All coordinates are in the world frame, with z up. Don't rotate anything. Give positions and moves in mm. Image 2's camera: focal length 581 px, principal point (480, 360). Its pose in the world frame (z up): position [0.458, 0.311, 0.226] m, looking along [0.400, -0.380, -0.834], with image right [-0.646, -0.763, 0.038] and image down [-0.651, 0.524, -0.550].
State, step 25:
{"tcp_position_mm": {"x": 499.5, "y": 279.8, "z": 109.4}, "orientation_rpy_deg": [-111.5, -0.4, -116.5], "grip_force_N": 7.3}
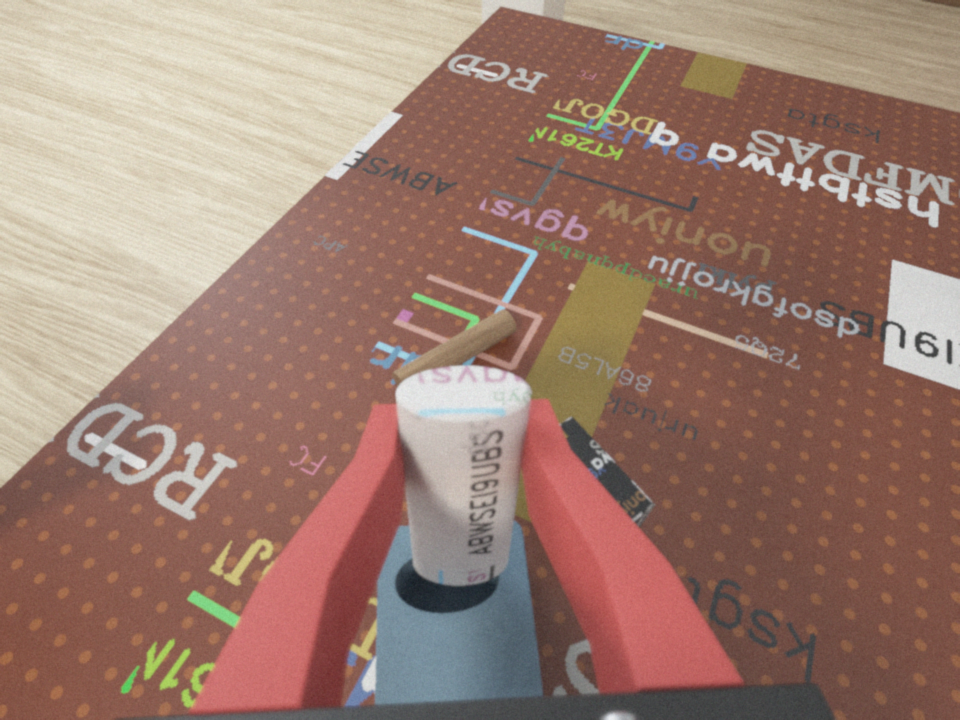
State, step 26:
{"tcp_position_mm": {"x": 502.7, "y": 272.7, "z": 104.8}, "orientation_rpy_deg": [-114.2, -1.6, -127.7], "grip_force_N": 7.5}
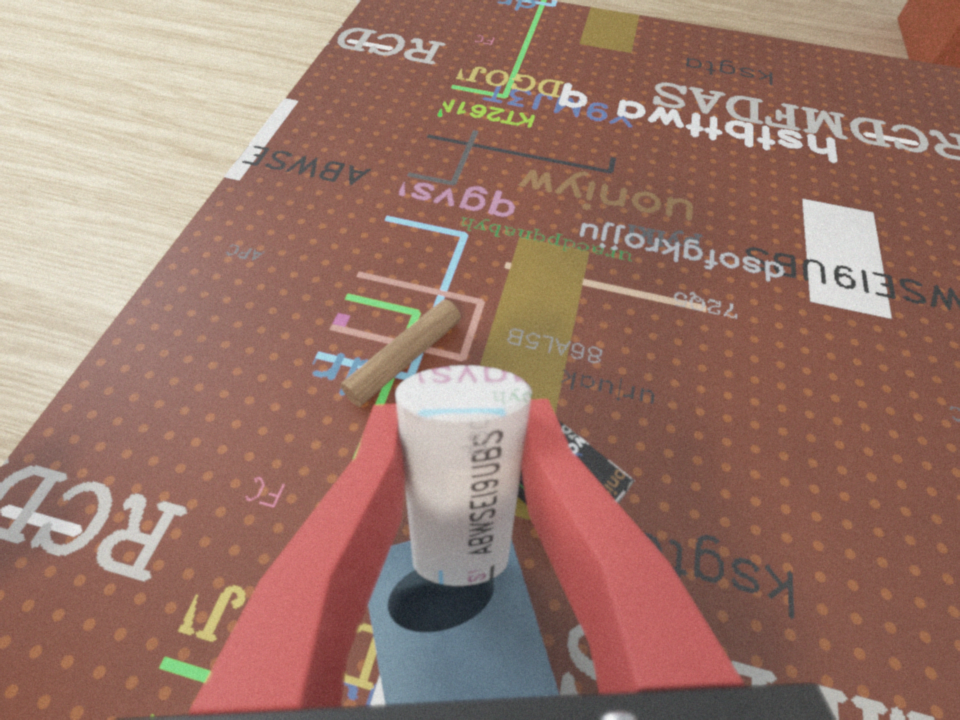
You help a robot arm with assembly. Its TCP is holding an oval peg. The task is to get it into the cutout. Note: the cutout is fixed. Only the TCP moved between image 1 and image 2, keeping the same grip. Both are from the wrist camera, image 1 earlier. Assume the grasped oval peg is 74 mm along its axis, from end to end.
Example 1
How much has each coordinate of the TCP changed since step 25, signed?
{"x": 3.2, "y": -7.1, "z": -4.6}
